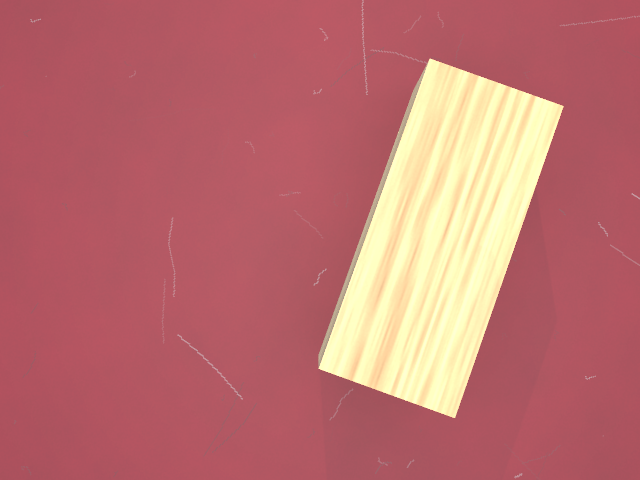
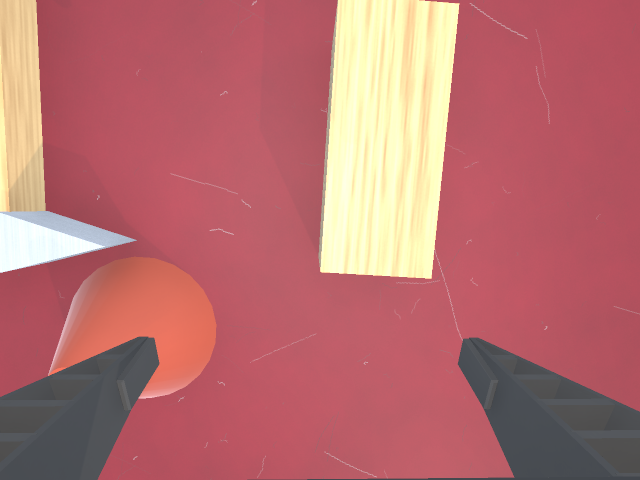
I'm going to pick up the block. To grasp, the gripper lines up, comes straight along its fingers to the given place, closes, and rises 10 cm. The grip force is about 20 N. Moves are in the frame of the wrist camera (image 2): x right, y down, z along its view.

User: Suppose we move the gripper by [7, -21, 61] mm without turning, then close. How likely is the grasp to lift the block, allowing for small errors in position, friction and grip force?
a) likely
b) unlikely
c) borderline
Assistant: b
